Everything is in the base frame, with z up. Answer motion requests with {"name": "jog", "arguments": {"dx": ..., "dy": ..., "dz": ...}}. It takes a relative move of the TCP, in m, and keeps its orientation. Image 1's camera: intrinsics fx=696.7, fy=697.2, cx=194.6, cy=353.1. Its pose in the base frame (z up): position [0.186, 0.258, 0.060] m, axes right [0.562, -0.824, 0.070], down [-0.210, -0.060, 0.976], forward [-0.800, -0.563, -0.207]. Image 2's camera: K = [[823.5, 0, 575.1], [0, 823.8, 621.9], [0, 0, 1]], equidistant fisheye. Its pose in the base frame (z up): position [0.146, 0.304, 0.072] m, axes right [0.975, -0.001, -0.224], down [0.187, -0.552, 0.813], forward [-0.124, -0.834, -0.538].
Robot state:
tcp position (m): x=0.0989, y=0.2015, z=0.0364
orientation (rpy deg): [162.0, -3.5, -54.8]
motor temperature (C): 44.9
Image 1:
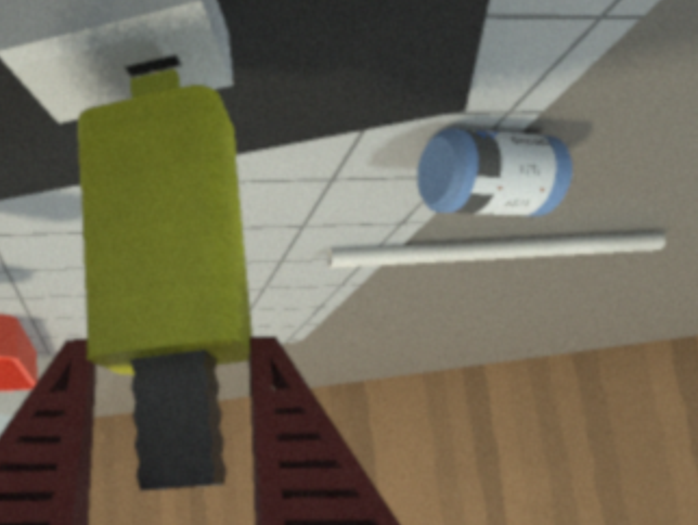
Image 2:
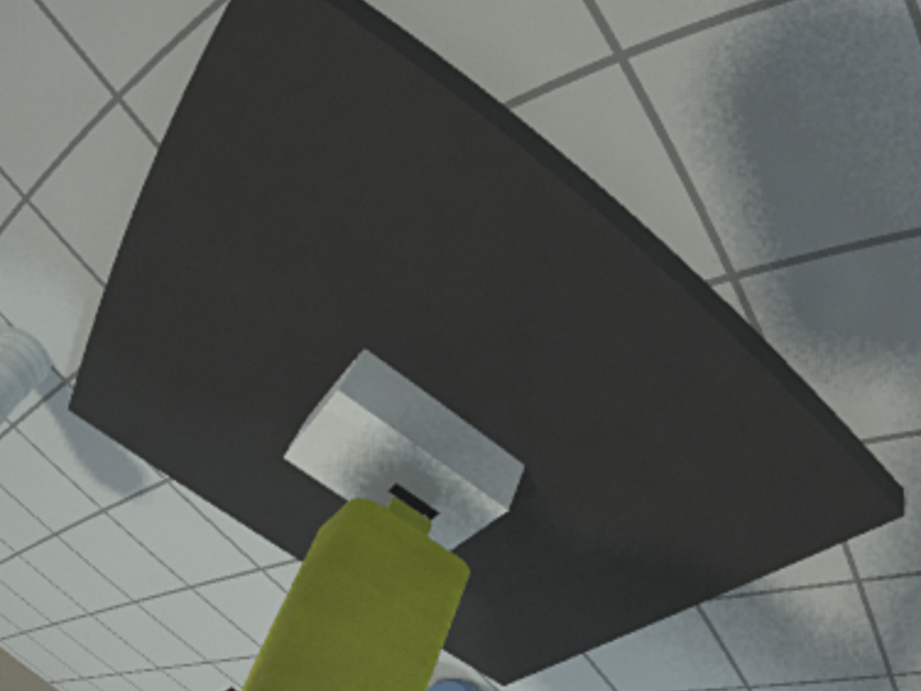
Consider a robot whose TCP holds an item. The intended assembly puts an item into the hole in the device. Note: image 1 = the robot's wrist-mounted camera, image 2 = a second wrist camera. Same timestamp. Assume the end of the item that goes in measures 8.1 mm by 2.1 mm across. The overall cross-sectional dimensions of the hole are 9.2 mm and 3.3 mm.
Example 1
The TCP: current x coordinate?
0.0989
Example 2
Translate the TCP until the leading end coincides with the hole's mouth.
{"name": "jog", "arguments": {"dx": -0.0002, "dy": 0.0001, "dz": -0.0022}}
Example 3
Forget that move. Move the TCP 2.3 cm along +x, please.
{"name": "jog", "arguments": {"dx": 0.0230, "dy": 0.0000, "dz": 0.0000}}
